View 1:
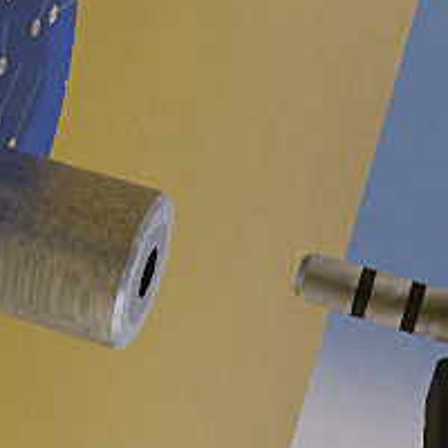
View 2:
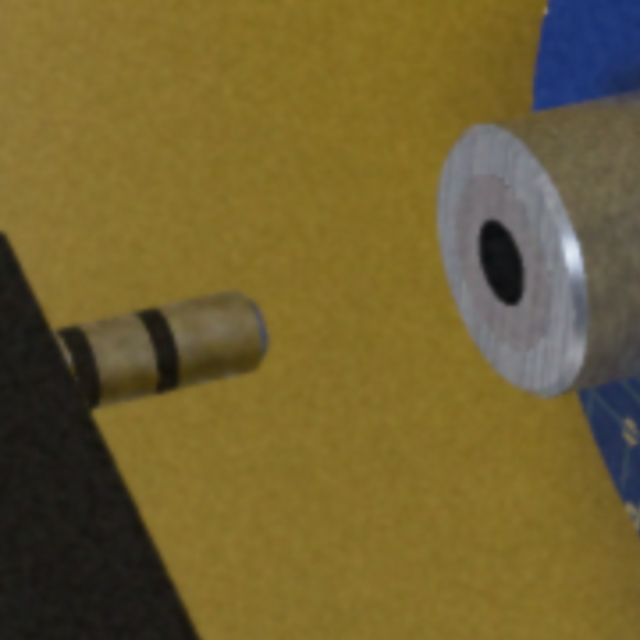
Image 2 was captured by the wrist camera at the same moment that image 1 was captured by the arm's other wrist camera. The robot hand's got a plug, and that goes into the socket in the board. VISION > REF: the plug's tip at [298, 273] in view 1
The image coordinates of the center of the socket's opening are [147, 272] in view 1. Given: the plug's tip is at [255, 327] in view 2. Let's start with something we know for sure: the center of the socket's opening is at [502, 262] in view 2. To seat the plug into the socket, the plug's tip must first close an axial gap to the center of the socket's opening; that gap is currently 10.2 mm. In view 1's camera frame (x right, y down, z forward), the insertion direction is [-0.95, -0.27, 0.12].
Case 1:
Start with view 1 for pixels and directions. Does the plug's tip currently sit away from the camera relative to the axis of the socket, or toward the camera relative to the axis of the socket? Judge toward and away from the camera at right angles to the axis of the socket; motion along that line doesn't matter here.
Away

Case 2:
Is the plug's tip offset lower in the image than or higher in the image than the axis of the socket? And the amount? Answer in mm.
Higher, 3 mm

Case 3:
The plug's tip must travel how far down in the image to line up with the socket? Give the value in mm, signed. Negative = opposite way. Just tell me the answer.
3

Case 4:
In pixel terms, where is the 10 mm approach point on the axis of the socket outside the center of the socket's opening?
[283, 313]

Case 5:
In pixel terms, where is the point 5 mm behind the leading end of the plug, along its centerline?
[367, 294]

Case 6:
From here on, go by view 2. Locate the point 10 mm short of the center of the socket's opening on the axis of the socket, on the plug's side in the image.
[283, 312]

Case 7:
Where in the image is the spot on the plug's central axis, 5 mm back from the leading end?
[144, 353]

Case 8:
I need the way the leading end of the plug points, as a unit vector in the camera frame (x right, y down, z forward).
[0.96, -0.18, 0.23]

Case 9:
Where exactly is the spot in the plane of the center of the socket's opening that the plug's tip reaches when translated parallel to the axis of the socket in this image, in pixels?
[473, 277]

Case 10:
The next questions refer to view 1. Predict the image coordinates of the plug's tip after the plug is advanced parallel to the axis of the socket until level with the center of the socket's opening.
[161, 233]

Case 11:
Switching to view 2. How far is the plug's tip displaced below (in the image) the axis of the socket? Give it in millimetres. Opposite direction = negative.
0

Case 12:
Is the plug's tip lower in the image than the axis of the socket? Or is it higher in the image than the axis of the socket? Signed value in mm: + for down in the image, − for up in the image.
0
